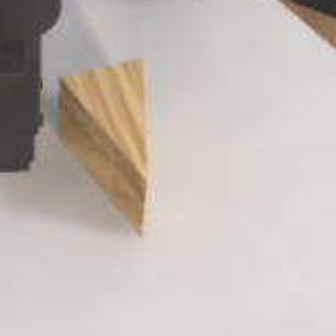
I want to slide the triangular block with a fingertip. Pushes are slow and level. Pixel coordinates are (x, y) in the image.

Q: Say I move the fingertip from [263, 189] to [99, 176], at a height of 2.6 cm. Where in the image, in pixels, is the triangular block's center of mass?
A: [114, 133]

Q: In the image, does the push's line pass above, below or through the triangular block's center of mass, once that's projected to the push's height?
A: Below it

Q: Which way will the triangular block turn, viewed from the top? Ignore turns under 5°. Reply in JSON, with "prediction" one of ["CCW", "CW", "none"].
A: {"prediction": "CW"}
